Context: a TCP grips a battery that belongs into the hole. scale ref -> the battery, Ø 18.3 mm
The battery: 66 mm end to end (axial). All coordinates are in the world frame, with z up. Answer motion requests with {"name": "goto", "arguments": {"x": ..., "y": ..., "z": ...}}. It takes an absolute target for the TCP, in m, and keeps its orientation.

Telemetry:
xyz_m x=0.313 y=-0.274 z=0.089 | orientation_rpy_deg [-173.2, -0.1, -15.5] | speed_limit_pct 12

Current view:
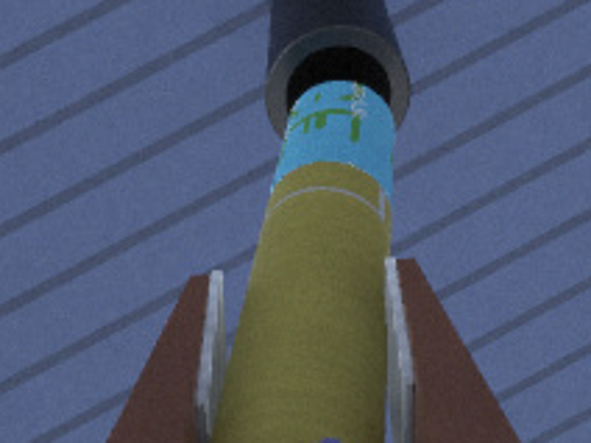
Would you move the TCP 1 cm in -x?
{"name": "goto", "arguments": {"x": 0.303, "y": -0.274, "z": 0.089}}
